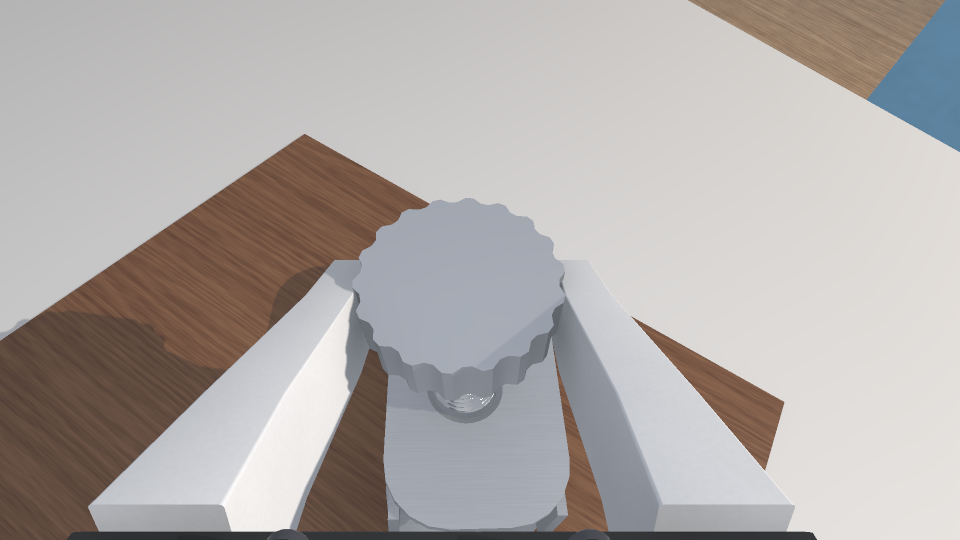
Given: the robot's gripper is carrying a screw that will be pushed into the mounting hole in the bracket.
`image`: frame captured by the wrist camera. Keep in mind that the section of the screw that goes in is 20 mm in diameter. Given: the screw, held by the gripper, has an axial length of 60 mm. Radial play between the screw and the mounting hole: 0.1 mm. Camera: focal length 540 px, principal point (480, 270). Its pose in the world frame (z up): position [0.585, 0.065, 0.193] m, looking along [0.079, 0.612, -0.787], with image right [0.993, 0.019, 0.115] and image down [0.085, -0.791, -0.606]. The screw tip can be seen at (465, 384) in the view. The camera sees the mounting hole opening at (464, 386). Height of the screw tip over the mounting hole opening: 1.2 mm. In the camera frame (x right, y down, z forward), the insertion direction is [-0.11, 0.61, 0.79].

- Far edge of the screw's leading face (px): (470, 359)
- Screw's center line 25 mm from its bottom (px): (463, 347)
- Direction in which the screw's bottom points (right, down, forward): [0.00, 0.58, 0.81]
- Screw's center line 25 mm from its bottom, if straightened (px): (473, 345)
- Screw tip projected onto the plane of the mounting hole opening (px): (464, 386)
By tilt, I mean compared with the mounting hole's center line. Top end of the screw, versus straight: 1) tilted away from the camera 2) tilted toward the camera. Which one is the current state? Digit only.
2
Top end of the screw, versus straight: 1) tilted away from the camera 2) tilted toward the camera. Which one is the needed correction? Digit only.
1
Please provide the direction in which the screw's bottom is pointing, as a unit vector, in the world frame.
[0.11, 0.03, -0.99]
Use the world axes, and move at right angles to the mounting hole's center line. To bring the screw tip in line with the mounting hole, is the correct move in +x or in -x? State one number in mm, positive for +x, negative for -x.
0.0
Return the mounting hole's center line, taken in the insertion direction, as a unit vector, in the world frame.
[0.00, 0.00, -1.00]
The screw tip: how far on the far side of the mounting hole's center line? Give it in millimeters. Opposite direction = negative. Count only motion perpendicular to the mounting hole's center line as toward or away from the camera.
0.0
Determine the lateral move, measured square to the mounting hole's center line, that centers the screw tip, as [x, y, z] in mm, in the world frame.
[0.0, 0.0, 0.0]
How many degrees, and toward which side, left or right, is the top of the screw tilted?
6 degrees, left
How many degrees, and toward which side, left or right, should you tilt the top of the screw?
6 degrees, right
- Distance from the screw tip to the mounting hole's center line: 0.0 mm
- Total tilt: 7 degrees
